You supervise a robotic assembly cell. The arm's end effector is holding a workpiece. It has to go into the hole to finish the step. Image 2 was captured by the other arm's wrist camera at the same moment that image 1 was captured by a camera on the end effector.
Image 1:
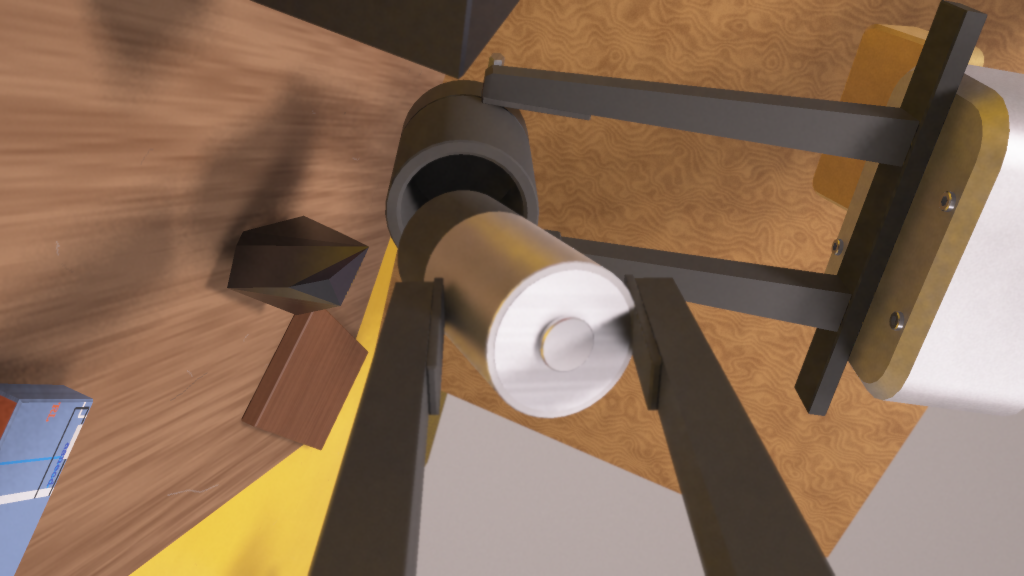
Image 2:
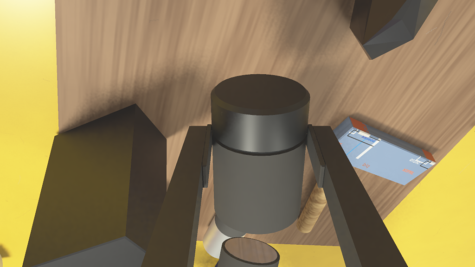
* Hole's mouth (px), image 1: (462, 214)
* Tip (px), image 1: (458, 252)
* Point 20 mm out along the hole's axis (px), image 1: (460, 252)
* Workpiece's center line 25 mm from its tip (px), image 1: (504, 291)
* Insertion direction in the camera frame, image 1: [-0.03, -0.47, 0.88]
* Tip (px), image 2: (251, 249)
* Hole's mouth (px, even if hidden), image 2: (257, 205)
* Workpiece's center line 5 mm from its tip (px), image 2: (248, 260)
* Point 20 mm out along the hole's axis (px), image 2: (256, 242)
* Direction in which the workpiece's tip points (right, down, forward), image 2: [0.19, -0.97, -0.16]
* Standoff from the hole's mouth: 25 mm
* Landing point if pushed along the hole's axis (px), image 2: (251, 204)
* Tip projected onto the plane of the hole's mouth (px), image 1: (460, 205)
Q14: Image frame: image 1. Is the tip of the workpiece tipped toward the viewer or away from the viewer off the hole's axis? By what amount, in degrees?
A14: 10° away
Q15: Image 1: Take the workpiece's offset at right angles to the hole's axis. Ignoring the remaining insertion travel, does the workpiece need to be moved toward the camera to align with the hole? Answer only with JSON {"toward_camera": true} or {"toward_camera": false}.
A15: {"toward_camera": false}
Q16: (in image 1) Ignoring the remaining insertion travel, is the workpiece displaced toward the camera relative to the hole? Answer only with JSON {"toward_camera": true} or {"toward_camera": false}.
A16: {"toward_camera": true}
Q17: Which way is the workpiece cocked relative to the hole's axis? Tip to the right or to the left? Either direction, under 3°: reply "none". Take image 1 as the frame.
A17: Left
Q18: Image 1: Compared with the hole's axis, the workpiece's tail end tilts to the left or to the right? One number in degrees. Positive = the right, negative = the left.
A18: 20
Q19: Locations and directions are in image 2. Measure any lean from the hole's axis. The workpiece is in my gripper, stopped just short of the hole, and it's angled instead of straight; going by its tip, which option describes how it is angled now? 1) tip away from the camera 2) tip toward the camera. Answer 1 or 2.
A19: 1
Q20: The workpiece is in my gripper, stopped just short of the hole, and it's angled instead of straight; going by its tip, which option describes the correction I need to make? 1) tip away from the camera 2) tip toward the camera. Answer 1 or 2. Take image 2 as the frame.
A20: 2
